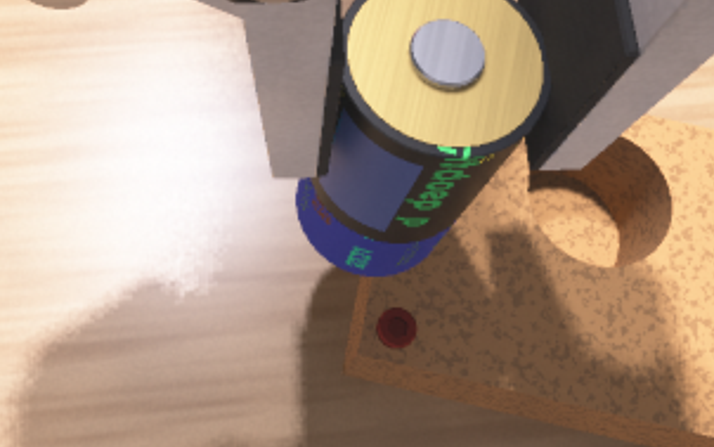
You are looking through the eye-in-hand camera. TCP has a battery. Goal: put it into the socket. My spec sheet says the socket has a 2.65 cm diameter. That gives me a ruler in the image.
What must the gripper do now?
Swing the battery's back end 3° to the left and 2° toward the bottom of the picture, pivoting on its tip. Move the battery 43 mm to the right and 4 mm toward the top of the picture. Then guide it straight in.

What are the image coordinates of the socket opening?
[599, 195]

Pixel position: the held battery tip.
[370, 203]

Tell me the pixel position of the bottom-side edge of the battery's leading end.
[374, 277]

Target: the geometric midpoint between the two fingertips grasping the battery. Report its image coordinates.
[420, 95]

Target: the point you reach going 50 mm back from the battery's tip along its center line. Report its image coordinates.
[445, 56]

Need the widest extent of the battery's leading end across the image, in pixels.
152 px

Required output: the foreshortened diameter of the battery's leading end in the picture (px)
138 px

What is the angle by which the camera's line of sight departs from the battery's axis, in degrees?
23°

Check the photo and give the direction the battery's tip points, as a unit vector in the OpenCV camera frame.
[-0.09, 0.42, 0.90]

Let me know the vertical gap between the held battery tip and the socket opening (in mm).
5 mm

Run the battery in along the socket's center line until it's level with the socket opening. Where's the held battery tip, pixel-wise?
[366, 212]
